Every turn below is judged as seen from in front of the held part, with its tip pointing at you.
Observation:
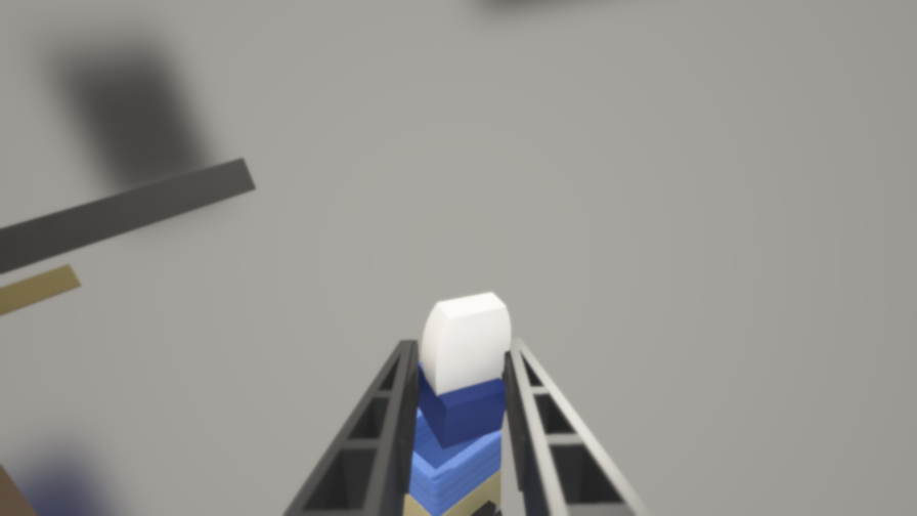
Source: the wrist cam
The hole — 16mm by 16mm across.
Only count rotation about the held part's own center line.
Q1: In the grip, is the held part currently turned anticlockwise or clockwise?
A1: clockwise

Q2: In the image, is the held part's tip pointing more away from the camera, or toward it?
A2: away

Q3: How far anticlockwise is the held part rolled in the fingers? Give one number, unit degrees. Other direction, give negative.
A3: -26
